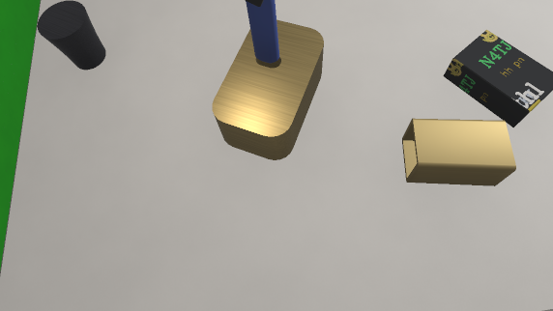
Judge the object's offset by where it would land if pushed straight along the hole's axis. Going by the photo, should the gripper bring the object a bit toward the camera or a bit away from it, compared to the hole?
A bit away from the camera, 1.8 mm.
